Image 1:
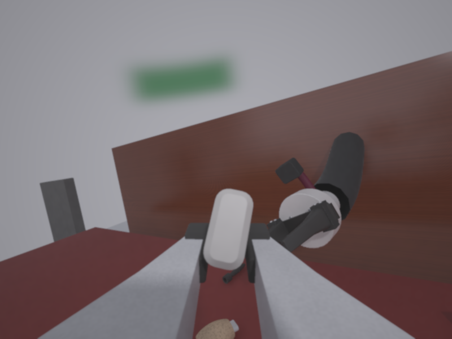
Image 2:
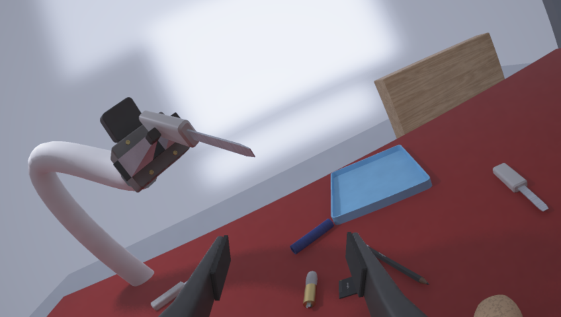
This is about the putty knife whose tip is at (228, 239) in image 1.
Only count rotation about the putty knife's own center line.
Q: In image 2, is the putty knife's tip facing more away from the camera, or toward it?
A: toward
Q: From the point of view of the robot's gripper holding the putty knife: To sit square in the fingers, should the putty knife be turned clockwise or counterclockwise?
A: counterclockwise
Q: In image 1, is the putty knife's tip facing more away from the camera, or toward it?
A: away
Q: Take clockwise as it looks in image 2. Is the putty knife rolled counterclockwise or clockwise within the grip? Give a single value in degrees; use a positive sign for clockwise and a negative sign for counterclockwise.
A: -11.8
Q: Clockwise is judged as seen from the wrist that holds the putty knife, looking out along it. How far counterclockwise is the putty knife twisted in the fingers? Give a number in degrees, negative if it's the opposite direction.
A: -11.8
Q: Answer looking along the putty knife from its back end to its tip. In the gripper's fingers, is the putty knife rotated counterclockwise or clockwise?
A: clockwise
